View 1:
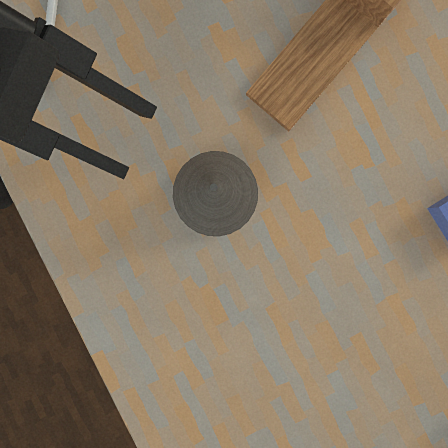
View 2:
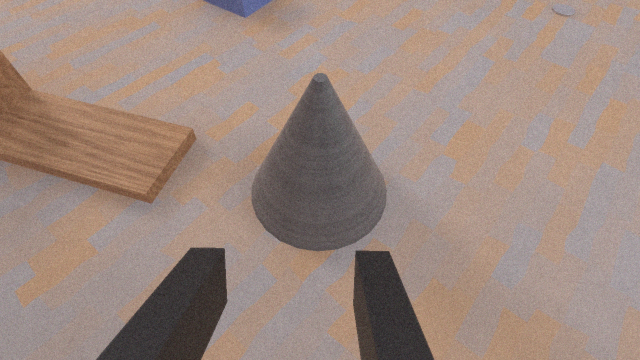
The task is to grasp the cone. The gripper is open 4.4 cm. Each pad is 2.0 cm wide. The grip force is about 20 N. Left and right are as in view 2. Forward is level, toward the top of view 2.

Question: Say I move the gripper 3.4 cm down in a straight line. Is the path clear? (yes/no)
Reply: yes
